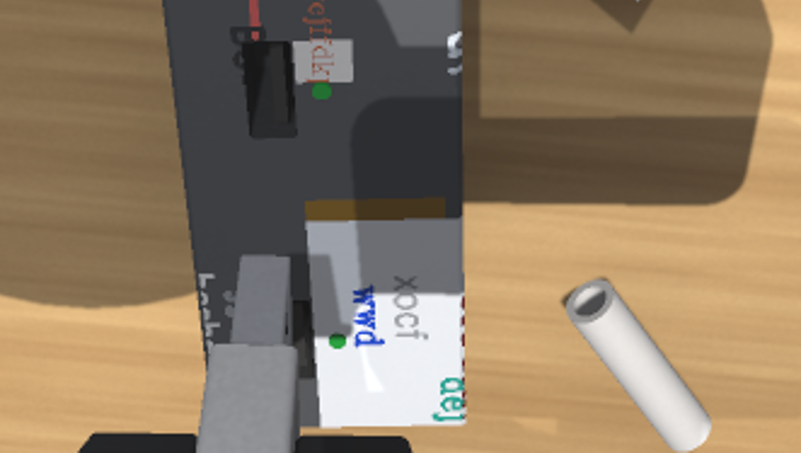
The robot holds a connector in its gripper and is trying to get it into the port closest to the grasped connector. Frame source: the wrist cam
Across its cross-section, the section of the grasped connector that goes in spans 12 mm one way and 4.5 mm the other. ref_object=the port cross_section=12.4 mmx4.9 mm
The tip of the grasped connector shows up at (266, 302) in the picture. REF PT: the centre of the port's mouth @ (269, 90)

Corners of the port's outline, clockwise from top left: (241, 42), (290, 40), (297, 137), (250, 139)
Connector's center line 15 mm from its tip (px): (253, 431)
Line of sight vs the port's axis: 39 deg
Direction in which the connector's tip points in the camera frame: [0.04, -0.52, 0.85]
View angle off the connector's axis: 46 deg
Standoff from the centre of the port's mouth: 22.6 mm
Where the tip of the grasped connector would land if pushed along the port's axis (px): (278, 141)
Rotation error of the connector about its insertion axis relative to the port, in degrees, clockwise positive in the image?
+3
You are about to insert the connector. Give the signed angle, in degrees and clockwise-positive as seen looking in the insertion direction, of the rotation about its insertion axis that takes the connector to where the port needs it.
-3°
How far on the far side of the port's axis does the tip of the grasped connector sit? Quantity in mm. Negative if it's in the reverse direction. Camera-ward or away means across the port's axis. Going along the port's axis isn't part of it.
6.6
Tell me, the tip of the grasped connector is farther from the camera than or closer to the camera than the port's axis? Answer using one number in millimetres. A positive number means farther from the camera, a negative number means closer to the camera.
6.6
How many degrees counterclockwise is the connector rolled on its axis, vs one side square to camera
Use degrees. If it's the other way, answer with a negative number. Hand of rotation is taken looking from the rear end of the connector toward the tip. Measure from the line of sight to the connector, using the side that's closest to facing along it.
5
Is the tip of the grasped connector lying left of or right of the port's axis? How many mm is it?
Right, 1.2 mm
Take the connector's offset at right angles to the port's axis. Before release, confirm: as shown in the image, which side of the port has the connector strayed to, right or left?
Right
